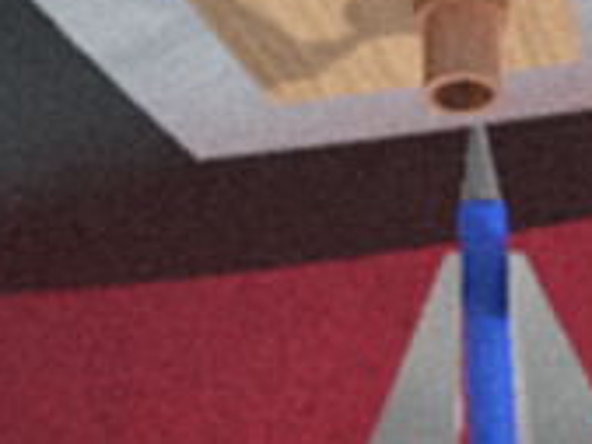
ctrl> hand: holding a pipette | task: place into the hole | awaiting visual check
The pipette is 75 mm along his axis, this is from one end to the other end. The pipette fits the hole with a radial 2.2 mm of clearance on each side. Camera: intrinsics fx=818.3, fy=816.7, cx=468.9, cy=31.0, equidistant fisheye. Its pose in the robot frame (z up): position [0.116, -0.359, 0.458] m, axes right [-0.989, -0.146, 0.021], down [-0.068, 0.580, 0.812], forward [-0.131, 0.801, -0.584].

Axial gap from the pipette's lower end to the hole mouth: 3.4 mm
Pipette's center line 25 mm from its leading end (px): (483, 256)
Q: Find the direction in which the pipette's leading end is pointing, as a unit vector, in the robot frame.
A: [0.07, -0.28, -0.96]
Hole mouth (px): (462, 95)
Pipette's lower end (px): (477, 120)
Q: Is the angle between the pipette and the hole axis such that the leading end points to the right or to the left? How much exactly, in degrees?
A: 1 degree left
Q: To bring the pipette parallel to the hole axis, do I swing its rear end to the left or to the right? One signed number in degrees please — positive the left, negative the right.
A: 1
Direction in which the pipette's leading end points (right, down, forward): [-0.04, -0.94, 0.33]
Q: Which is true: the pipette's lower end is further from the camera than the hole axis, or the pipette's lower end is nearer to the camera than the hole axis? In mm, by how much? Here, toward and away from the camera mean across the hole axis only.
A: 3.3 mm further
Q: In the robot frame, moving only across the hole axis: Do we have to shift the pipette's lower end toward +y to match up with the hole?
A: No
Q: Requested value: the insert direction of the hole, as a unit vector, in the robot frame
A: [0.00, 0.00, -1.00]
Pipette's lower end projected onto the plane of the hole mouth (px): (476, 104)
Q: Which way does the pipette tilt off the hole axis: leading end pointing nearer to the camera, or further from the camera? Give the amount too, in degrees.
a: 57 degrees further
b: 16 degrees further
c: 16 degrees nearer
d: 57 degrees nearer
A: c
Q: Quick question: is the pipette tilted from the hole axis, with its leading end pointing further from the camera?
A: No
